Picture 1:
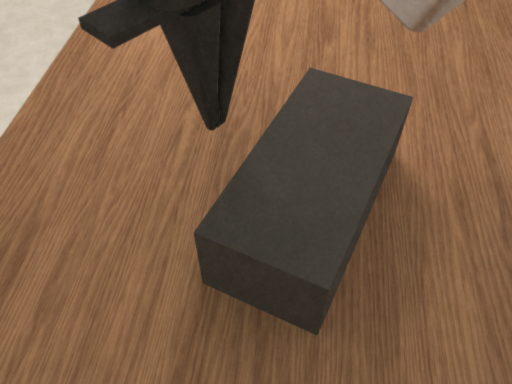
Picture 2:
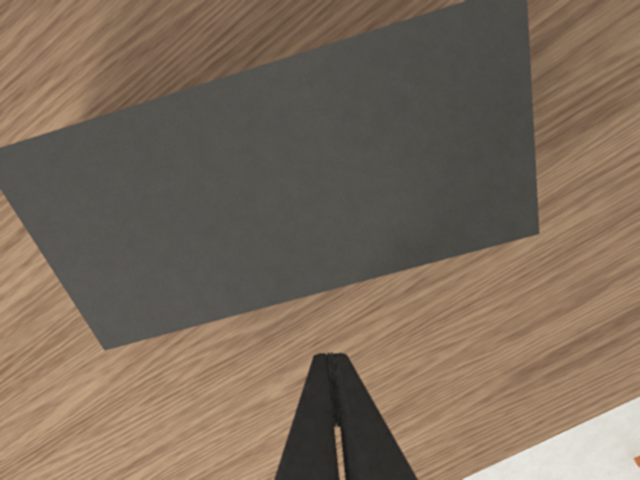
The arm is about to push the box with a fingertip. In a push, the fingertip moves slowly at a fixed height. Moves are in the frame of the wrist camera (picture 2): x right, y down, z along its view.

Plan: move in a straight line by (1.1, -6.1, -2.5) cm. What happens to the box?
It slides, and turns counterclockwise by about 20° (seen from above).
